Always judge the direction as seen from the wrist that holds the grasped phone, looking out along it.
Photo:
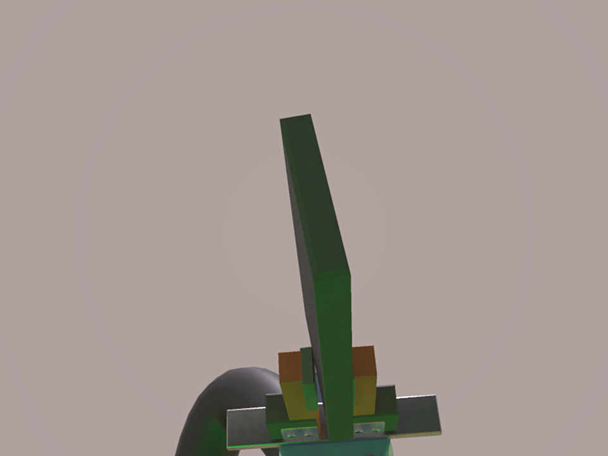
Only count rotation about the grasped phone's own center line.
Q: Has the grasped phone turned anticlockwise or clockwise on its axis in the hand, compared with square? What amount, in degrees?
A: Clockwise, 7°
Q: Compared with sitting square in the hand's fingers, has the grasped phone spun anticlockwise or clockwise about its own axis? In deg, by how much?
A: Clockwise, 7°
